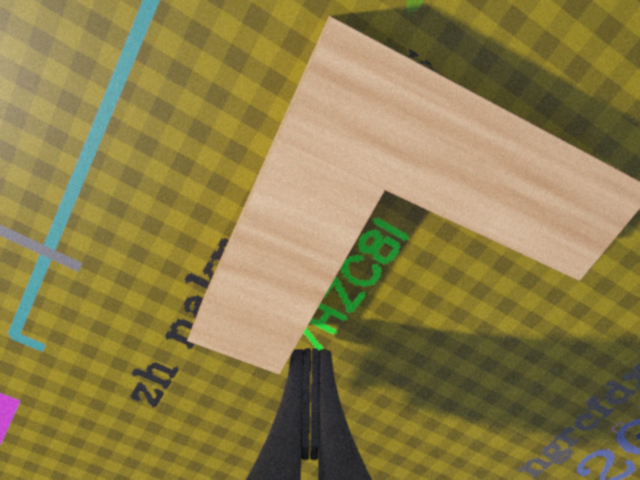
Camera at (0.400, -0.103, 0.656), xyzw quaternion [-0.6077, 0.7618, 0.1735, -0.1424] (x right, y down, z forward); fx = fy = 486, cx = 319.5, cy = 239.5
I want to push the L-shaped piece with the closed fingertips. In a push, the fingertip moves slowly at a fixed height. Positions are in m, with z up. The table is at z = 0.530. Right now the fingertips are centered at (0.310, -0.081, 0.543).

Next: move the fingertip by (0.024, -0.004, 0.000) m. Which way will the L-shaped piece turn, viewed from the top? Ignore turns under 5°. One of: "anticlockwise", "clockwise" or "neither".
clockwise
